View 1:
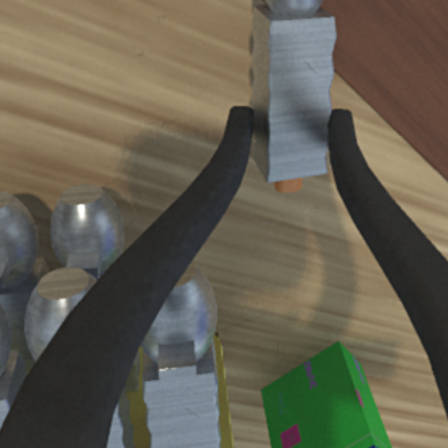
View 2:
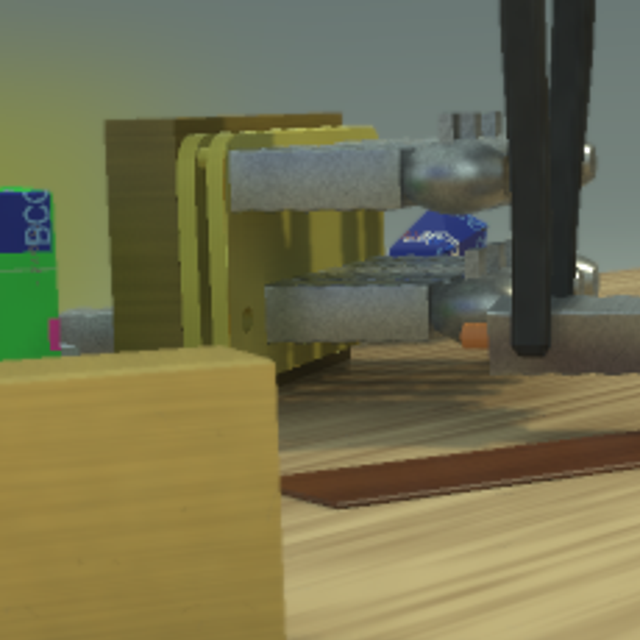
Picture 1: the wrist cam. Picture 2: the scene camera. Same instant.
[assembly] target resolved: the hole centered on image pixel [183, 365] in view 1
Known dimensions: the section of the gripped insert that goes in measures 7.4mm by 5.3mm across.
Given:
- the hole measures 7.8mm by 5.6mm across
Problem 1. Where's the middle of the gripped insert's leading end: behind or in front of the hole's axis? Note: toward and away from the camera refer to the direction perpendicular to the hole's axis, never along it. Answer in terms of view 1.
behind
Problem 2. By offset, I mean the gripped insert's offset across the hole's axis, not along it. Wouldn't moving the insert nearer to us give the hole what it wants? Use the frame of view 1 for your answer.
Yes
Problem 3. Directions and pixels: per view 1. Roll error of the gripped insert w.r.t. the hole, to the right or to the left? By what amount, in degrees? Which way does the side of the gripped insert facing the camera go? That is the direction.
8° right
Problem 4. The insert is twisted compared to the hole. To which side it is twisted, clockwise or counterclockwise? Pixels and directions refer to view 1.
Counterclockwise
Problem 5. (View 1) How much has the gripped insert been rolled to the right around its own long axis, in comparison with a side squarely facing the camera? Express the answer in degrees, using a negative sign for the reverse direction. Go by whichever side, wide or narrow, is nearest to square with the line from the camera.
+20
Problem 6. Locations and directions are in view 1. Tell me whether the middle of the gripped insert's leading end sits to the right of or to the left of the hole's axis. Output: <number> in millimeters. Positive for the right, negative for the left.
+30.6
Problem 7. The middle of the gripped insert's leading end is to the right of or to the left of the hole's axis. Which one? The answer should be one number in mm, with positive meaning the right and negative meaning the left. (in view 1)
+30.6
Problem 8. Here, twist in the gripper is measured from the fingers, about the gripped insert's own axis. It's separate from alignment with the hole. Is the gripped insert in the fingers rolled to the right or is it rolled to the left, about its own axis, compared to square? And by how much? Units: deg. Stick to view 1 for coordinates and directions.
20° right
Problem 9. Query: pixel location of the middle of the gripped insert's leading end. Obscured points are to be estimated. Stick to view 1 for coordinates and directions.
[288, 187]
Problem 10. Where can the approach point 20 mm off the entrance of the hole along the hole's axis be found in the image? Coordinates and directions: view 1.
[179, 315]
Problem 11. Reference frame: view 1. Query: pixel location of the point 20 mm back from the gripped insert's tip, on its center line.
[290, 119]
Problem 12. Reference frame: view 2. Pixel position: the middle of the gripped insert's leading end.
[464, 335]
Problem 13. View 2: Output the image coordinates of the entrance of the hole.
[247, 319]
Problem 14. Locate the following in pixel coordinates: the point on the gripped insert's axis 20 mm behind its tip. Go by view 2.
[554, 335]
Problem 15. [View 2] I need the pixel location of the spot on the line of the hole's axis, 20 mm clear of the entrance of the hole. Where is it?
[329, 319]
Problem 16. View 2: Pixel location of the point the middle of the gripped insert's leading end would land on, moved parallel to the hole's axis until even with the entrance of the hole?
[201, 337]
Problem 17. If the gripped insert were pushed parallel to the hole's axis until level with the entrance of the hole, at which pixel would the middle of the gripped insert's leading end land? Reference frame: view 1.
[283, 350]
